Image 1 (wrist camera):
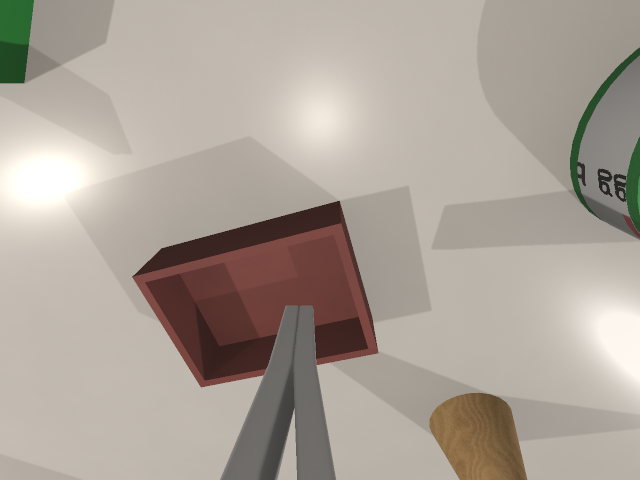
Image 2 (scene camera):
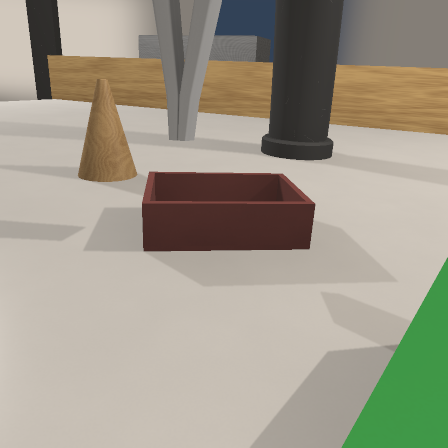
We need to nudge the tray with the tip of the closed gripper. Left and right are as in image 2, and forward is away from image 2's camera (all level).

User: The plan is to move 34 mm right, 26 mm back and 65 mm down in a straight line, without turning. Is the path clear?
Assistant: No.
